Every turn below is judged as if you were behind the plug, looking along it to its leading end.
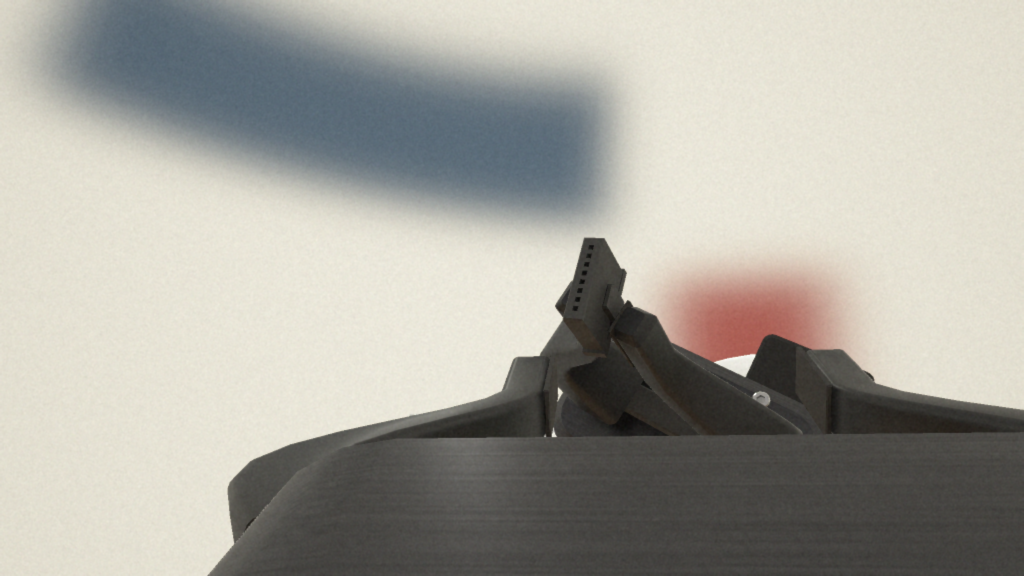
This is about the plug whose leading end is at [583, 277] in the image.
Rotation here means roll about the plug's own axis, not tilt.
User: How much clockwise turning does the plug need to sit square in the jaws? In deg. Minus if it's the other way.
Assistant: -21

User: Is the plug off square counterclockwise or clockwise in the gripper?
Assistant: Clockwise
